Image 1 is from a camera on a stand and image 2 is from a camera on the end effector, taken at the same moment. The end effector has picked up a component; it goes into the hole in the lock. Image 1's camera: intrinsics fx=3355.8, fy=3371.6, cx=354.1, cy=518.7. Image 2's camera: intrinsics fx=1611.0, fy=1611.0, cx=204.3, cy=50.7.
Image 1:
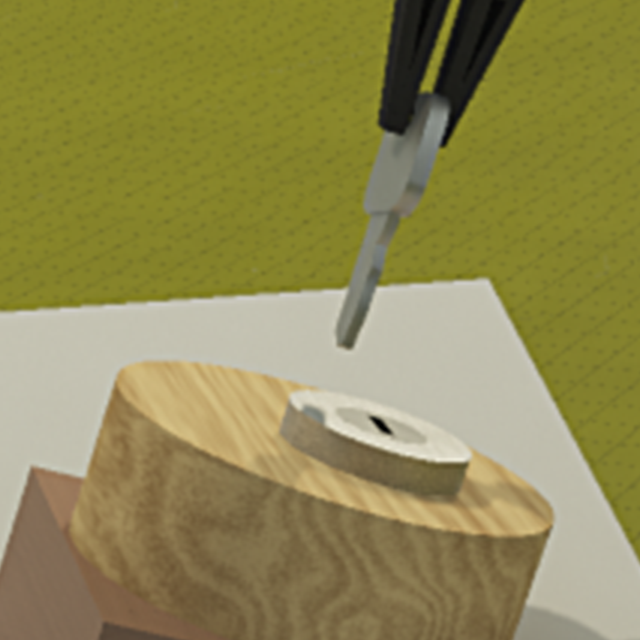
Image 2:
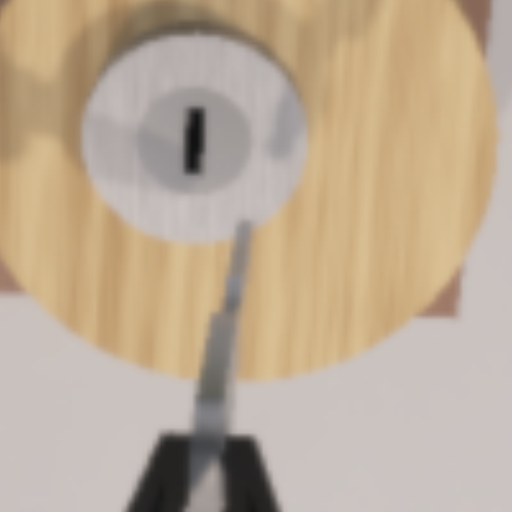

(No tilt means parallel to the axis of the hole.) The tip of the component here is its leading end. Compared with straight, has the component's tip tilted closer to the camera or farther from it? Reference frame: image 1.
Closer to the camera.

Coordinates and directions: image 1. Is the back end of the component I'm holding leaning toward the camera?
No.

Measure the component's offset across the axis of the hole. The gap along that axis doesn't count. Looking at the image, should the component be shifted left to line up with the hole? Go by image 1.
No

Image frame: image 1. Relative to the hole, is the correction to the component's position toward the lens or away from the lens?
Toward the lens

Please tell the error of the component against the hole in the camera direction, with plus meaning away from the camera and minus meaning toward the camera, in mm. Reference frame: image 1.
+4.9 mm
